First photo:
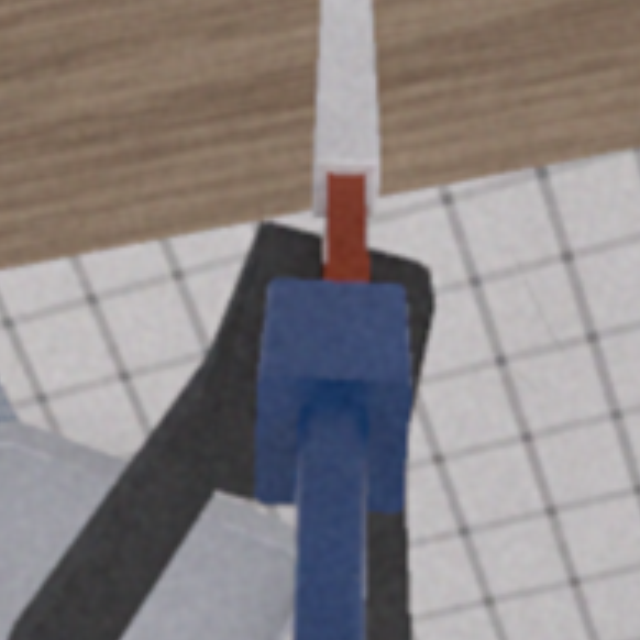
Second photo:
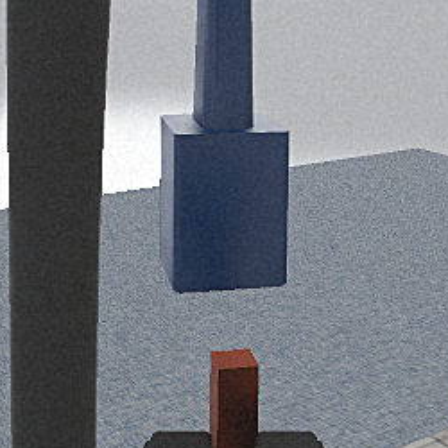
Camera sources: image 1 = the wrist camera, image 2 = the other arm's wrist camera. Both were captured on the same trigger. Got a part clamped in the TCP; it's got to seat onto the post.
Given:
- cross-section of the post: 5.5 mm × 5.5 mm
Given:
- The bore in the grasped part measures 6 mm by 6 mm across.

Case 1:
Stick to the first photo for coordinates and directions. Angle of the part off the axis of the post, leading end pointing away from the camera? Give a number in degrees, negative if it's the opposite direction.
0
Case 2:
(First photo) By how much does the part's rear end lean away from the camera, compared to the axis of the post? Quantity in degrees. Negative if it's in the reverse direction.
0
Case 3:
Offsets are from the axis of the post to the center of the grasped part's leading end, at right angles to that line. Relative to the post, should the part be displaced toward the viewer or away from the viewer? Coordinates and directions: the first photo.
Away from the viewer
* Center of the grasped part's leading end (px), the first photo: [334, 340]
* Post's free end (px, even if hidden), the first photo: [345, 321]
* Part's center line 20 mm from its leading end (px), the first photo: [332, 441]
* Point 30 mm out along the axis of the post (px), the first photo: [345, 465]
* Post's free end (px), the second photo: [234, 358]
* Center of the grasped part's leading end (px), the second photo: [220, 271]
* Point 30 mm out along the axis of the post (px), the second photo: [238, 139]
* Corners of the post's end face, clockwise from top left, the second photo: [210, 351], [249, 348], [259, 365], [218, 369]
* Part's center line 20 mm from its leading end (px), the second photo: [222, 127]
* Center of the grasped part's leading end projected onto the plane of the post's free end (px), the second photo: [219, 348]
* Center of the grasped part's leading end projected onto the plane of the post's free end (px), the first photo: [335, 294]
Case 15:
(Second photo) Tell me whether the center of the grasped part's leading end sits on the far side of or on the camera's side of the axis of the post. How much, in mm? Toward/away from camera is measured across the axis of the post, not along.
3 mm to the far side
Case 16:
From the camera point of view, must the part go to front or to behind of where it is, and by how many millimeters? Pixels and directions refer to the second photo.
To front, 3 mm
